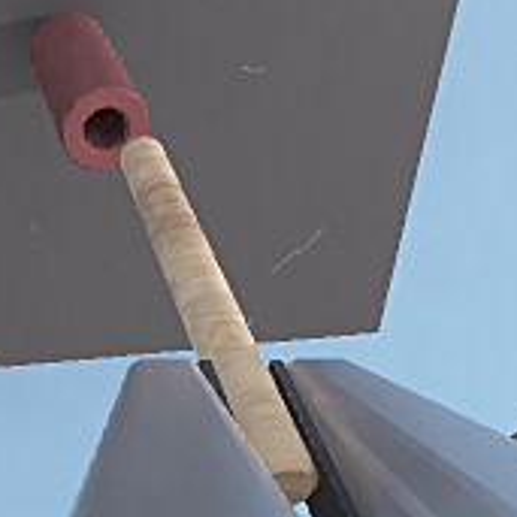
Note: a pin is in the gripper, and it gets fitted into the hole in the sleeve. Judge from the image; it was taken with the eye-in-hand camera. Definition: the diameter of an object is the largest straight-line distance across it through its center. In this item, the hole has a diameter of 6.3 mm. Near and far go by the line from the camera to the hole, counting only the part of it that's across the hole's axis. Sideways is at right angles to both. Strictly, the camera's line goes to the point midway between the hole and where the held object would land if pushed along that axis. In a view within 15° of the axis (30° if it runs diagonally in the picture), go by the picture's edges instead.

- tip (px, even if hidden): (140, 154)
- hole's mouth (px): (105, 130)
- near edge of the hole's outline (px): (96, 112)
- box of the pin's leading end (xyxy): [123, 139, 157, 170]
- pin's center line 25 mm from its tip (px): (181, 248)
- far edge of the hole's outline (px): (114, 148)
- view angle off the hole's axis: 27°
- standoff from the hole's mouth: 11 mm
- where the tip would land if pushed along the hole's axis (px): (122, 120)
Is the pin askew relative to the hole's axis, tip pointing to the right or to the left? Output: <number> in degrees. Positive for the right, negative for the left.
2
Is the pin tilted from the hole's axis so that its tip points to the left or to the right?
right
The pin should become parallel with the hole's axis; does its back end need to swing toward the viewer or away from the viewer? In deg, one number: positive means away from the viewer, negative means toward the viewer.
1
